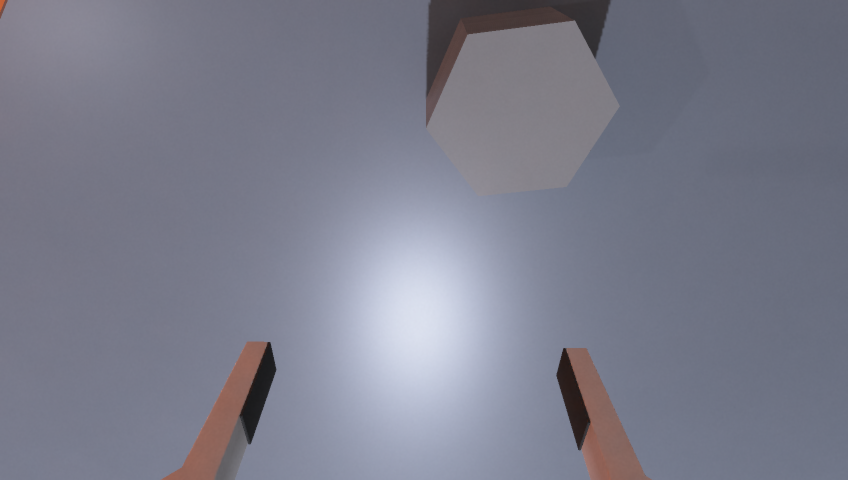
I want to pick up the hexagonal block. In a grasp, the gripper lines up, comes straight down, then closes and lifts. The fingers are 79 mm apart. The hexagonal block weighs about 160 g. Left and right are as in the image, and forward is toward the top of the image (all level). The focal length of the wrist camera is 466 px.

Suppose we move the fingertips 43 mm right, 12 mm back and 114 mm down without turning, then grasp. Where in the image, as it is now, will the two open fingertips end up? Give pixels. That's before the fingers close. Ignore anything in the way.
[428, 198] and [587, 202]

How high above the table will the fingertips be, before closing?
29 mm

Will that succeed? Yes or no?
No
